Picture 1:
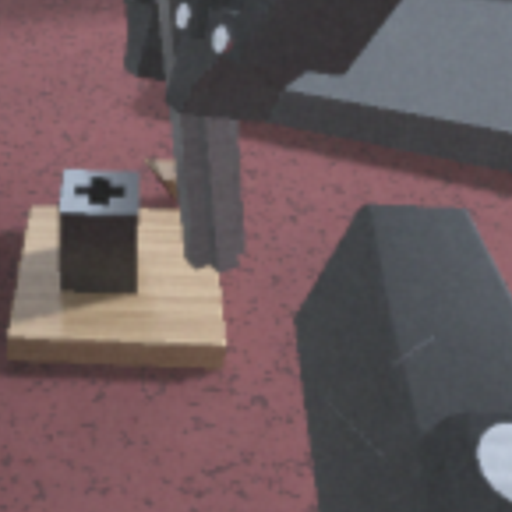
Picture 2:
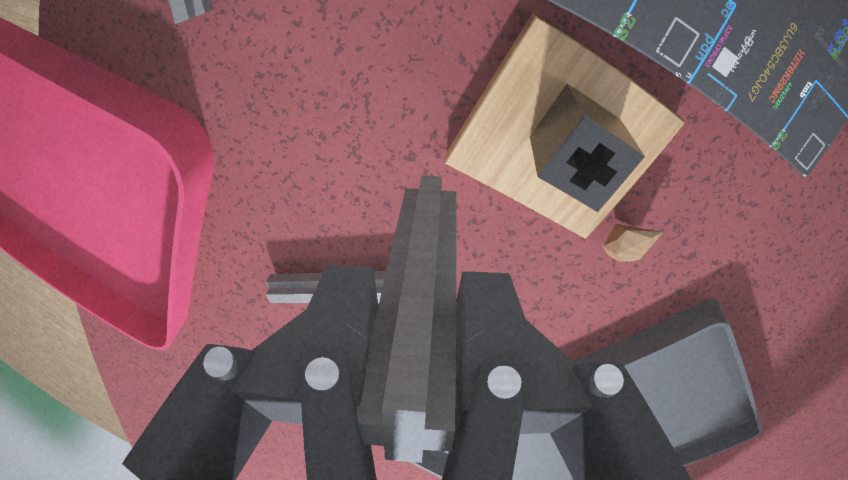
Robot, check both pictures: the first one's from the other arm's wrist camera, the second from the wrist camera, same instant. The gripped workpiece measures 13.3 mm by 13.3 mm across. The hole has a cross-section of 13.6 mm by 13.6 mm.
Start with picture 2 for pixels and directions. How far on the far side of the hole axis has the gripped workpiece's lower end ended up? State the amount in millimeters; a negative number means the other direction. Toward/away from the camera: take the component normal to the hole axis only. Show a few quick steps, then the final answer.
Picture 2: tip at (430, 199), hole at (592, 167)
Picture 1: tip at (215, 255), hole at (99, 191)
Let g be the gap along the axis, d the offset away from picture 2's camera, and s the offset to the right in picture 2
s ≈ -43.4 mm
In picture 2 it looks -8.5 mm out along the axis: 0.51 g + 0.8 d + 0.31 s = -8.5
In picture 1 it looks -15.1 mm out along the axis: 0.83 g + 0.32 d + 0.46 s = -15.1
Solving: g = 4.6 mm, d = 3.3 mm
=> 3.3

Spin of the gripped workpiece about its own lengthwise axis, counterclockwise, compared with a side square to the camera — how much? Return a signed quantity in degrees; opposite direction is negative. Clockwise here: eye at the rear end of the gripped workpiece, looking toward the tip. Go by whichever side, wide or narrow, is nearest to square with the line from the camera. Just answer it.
3

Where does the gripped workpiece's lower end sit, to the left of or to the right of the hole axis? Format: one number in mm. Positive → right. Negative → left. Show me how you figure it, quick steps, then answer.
Tip at (430, 199), hole at (592, 167)
Gap along the axis ≈ 4.7 mm
Pushed straight in, it lands at (432, 189)
Its miss has a component of 163.1 px left
Scale that way ≈ 3.76 px/mm
Offset = 163.1 / 3.76 = 43.4 mm
=> -43.4

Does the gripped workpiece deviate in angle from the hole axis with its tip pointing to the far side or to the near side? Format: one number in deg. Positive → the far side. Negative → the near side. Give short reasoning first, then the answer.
Tip at (430, 199)
50 mm back along its center line: (415, 332)
If it were straight, that would be at (398, 351)
The difference has a component of 17.7 px to the near side
At about 3.81 px/mm, that's 17.7 / 3.81 = 4.6 mm
Its rear end leans asin(4.6 / 50) = 5° that way, so its tip points to the far side
=> 5

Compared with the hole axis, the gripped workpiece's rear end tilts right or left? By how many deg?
5° right

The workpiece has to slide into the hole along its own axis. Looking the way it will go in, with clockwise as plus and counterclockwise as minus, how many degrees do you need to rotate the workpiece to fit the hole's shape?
+25°

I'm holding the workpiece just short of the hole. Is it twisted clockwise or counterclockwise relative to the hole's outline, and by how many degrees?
Counterclockwise, 25 degrees.

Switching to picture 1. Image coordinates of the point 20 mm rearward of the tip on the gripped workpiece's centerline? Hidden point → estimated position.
(209, 184)

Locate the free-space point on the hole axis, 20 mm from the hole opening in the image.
(99, 127)

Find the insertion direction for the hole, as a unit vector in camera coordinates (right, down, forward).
[0.03, 0.87, 0.50]

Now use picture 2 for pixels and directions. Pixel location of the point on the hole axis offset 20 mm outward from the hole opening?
(609, 209)

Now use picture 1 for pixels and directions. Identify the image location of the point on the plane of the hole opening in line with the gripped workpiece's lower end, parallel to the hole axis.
(214, 271)

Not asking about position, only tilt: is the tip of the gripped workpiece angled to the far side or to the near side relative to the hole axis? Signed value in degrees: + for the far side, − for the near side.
0
